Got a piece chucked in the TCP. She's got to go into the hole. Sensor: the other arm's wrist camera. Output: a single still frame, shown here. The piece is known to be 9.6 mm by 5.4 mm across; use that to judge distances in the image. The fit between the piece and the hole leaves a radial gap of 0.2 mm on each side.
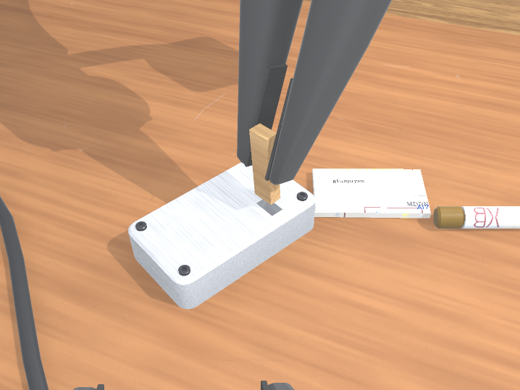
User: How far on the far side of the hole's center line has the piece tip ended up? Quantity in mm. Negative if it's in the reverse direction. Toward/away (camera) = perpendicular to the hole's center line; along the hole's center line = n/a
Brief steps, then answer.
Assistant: Tip at (267,196), hole at (269,206)
Gap along the axis ≈ 3.6 mm
Pushed straight in, it lands at (267,202)
Its miss has a component of 4.1 px farther from the camera
Scale that way ≈ 1.68 px/mm
Offset = 4.1 / 1.68 = 2.4 mm
=> 2.4
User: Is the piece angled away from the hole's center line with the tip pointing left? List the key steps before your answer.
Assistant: Tip at (267,196)
30 mm back along its center line: (263,138)
If it were straight, that would be at (266,138)
The difference has a component of 3.2 px left
At about 2.65 px/mm, that's 3.2 / 2.65 = 1.2 mm
Its rear end leans asin(1.2 / 30) = 2° that way, so its tip points right
=> No
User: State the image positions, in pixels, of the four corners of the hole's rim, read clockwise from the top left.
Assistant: (256,203), (266,196), (282,209), (272,216)
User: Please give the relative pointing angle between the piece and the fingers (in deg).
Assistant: 20
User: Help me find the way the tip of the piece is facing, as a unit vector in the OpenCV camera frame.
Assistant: [0.08, 0.72, 0.69]
